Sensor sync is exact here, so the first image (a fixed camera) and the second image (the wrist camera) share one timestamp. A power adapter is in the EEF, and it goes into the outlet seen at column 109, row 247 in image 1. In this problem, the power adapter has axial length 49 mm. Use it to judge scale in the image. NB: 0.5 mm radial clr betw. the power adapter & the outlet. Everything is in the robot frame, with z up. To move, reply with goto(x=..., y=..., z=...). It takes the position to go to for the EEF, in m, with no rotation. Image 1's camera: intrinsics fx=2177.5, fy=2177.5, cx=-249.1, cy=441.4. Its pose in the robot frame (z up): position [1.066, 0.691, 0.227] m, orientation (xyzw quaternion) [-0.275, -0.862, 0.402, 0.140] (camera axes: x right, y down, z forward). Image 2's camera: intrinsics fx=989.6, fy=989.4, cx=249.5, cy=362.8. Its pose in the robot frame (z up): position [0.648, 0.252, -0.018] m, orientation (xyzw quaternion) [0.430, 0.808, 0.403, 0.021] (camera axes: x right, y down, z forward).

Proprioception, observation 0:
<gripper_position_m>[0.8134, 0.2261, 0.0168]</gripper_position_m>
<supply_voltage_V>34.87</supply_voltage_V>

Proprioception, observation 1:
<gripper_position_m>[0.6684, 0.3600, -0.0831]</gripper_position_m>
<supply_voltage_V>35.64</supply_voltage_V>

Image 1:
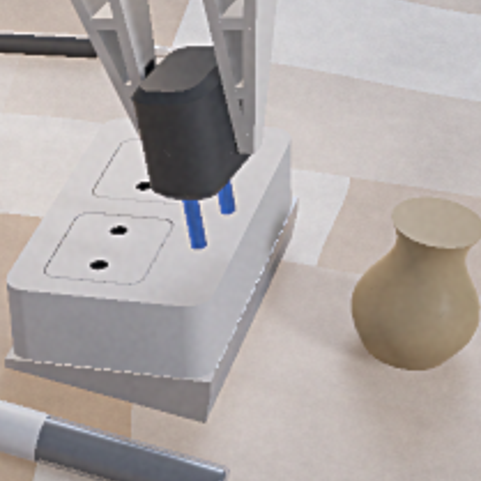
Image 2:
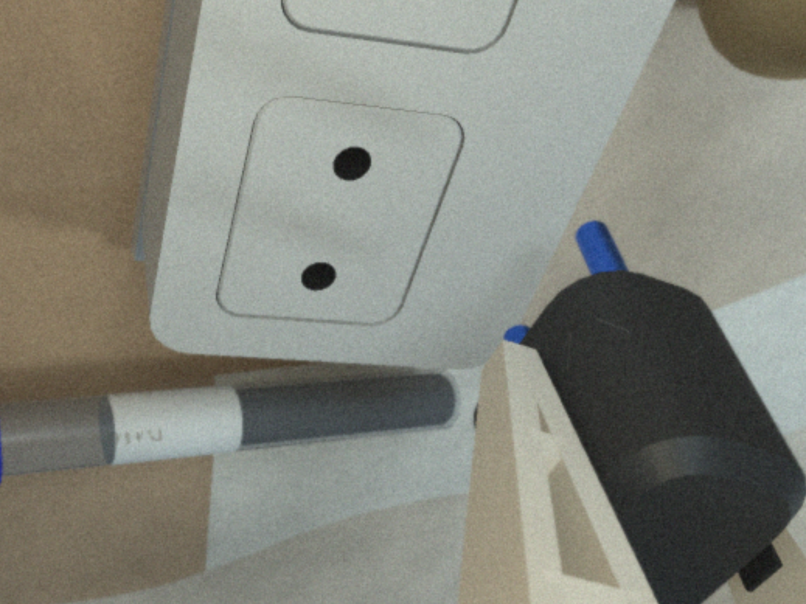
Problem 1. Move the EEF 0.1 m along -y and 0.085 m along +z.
goto(x=0.6684, y=0.2600, z=0.0019)
